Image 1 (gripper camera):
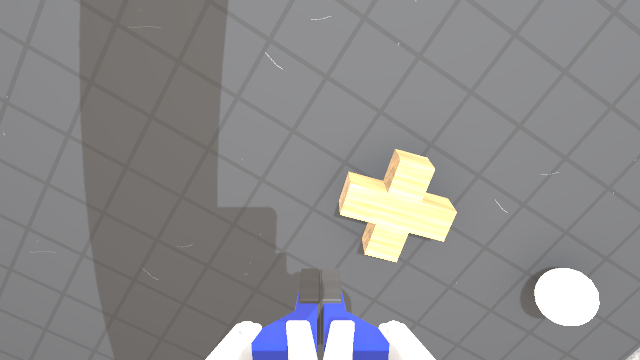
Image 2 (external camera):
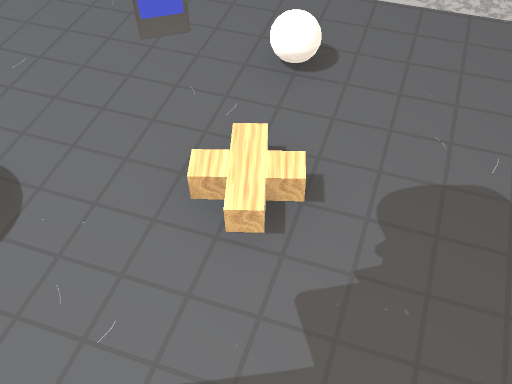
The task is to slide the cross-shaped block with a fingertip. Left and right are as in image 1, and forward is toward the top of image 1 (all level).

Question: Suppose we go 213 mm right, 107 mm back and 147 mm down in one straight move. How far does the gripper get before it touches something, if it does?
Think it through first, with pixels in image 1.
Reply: Path of the gripper's tip: [320, 289] to [594, 288]
Height above the table: 166 mm to 20 mm
After 242 mm, a finger hits the ball at [581, 298].
Answer: About 242 mm
